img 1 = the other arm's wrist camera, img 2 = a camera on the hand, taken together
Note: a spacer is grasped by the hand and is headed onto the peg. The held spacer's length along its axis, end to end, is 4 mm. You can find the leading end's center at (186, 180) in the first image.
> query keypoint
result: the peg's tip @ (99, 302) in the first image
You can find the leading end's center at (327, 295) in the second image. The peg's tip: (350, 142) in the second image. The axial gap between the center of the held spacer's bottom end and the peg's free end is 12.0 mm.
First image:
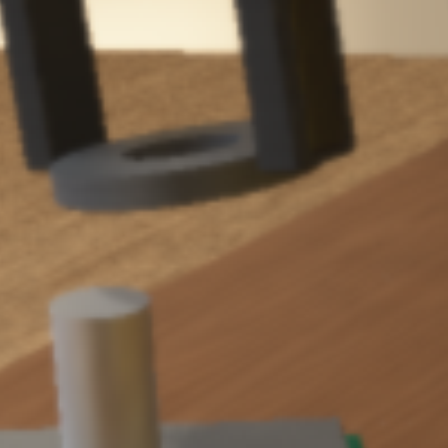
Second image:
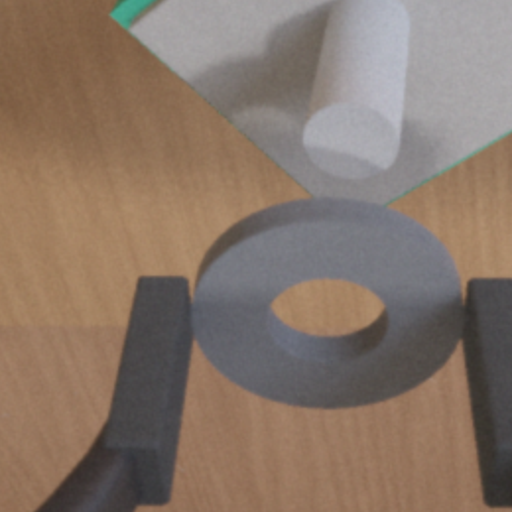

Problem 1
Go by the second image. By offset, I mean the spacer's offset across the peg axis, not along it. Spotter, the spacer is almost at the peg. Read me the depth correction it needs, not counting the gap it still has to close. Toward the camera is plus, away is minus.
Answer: +15 mm
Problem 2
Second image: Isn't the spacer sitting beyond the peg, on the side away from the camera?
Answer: Yes
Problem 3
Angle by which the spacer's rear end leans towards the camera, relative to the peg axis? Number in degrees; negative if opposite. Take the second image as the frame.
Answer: 1
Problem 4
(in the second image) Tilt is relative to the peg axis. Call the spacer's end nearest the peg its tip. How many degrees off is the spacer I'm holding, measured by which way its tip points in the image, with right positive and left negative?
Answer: -6°
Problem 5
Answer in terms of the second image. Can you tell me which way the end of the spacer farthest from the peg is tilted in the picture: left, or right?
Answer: Right
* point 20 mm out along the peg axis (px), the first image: (85, 143)
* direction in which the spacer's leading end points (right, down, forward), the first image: [0.19, 0.97, 0.14]
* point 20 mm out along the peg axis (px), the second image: (333, 254)
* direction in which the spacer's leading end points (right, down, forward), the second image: [0.01, -0.57, 0.82]
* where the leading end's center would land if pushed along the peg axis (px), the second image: (337, 230)
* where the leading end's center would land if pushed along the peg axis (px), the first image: (193, 271)
